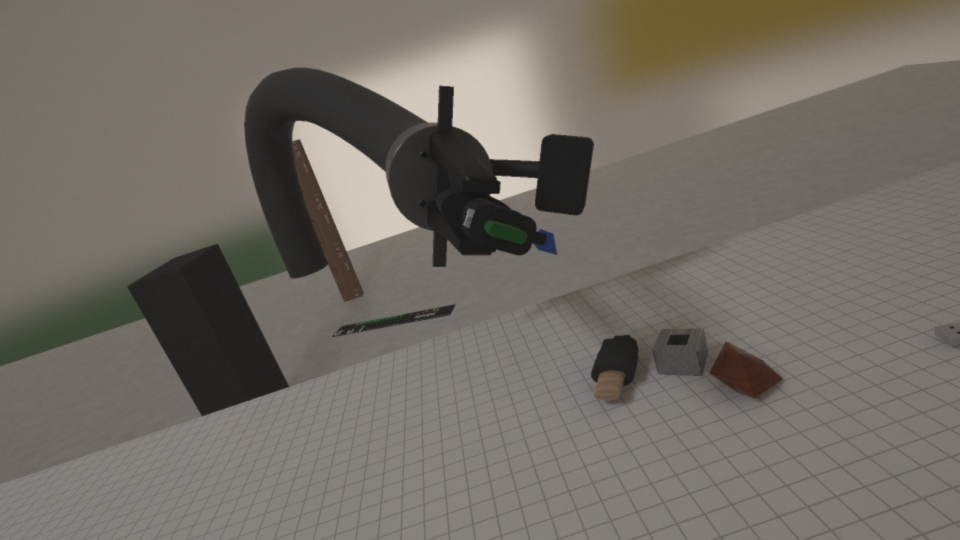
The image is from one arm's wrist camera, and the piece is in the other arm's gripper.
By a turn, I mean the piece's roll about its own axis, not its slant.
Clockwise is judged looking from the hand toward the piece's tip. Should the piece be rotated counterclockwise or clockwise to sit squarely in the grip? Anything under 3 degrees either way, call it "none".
clockwise
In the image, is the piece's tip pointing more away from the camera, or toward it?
toward
